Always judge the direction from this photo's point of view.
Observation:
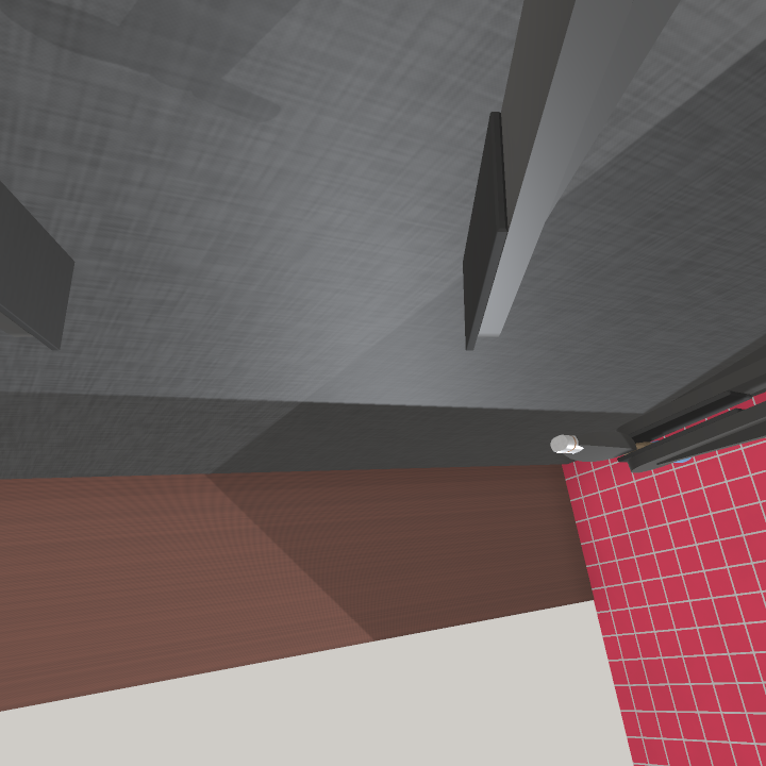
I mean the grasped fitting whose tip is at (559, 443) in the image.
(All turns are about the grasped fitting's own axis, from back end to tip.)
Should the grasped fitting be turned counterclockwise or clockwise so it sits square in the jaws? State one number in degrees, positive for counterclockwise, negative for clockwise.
1
